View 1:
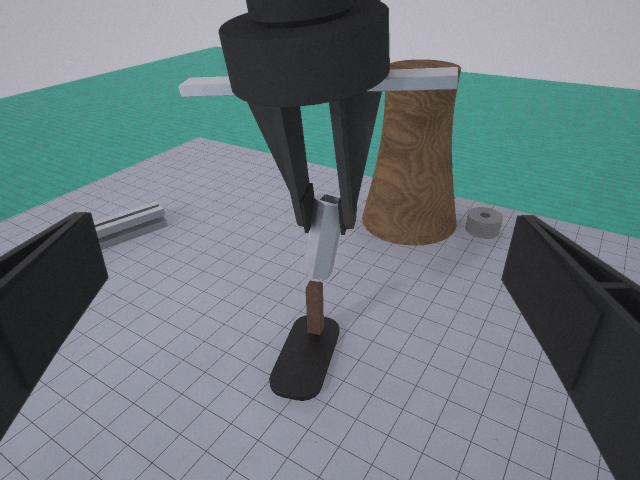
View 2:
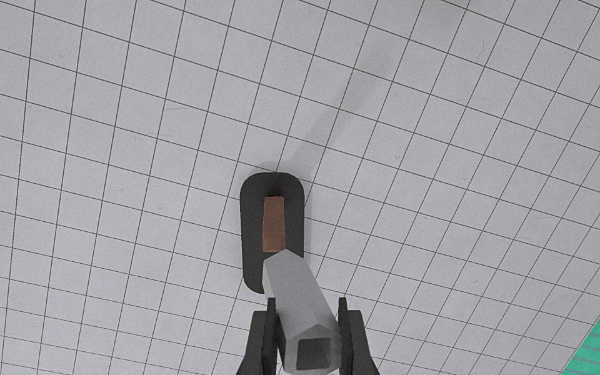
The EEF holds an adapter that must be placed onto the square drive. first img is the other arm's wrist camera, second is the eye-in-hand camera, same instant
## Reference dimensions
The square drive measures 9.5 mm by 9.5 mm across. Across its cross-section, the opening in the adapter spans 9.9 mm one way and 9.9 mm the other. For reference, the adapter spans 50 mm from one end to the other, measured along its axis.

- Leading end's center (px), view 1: x=317, y=271
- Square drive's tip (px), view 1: x=314, y=283
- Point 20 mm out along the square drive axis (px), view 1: x=313, y=258
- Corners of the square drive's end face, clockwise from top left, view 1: x=310, y=279, x=321, y=281, x=318, y=288, x=306, y=286
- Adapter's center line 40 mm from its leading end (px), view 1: x=327, y=214
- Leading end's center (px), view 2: x=283, y=271
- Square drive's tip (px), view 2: x=273, y=244
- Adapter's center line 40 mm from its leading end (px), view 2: x=306, y=332
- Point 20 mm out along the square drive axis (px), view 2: x=273, y=271
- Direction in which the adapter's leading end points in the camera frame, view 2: [-0.21, -0.25, 0.94]
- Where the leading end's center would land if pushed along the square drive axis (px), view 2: x=283, y=253
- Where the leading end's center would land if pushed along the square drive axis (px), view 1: x=318, y=288
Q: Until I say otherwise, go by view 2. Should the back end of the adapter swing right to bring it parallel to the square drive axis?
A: No
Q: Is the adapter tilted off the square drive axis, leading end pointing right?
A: No
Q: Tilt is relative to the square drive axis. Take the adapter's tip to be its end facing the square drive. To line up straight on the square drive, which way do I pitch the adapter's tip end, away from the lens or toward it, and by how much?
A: Toward the lens, 6°
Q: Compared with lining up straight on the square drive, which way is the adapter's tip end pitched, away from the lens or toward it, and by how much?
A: Away from the lens, 6°
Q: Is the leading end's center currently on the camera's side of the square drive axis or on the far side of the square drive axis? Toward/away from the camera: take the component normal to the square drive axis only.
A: Far side
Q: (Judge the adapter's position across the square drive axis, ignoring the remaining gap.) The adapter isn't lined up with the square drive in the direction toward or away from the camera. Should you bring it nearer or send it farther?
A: Nearer
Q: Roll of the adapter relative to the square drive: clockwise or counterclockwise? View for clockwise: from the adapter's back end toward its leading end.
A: Clockwise
